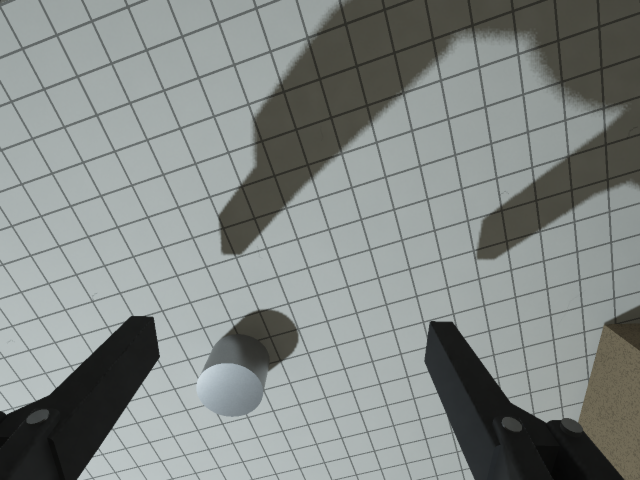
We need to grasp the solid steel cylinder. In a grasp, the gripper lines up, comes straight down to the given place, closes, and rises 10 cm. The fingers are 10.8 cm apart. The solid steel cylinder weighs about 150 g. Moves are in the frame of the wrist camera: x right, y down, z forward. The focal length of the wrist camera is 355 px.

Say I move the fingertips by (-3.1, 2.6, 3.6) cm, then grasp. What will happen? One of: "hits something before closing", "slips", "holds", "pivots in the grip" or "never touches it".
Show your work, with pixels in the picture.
Open fingertips: (129, 369) and (344, 373)
Their height above the table: 1.6 cm
Way in: clear.
The fingers overlap it by 0.7 cm from their tips.
Width at the pads: 3.2 cm
Once gripped, the pads press on it head-on.
Weight: about 150 g
Center of mass: (235, 374), 0.5 cm horizontally from the middle of where it's gripped
The pads can hold that.
Answer: holds

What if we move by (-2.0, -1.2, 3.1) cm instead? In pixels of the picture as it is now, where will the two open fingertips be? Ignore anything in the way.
(144, 295) and (366, 299)

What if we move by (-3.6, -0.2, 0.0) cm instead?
(68, 332) and (338, 336)

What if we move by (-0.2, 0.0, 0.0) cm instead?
(151, 337) and (421, 342)

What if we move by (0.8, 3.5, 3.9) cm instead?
(206, 386) and (419, 389)

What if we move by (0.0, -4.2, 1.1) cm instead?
(168, 233) and (419, 238)

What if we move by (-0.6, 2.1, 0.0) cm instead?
(141, 390) and (411, 395)
